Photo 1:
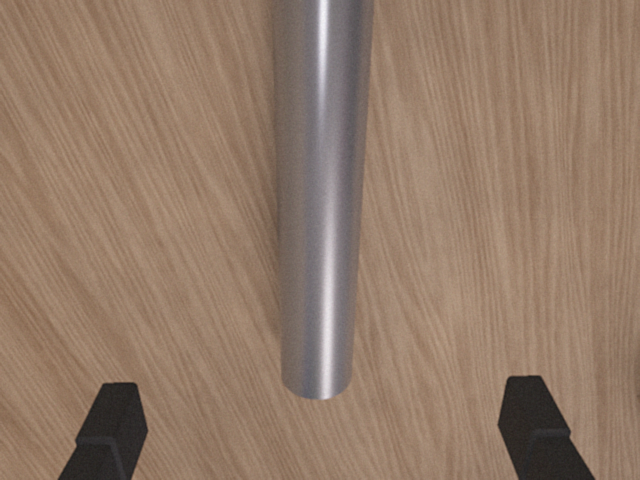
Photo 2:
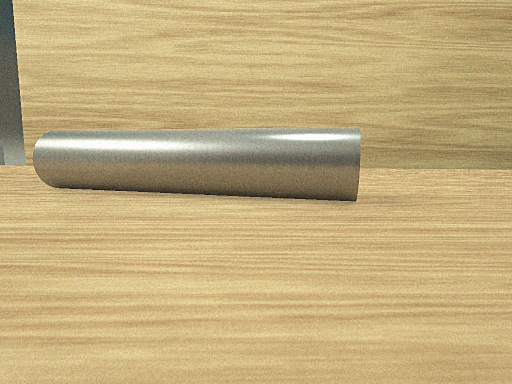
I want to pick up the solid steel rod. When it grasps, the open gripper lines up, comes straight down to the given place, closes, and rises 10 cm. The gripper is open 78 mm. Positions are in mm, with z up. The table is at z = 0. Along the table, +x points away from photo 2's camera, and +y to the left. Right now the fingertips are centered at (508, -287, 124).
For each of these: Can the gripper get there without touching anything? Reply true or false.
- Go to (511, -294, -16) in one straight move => false
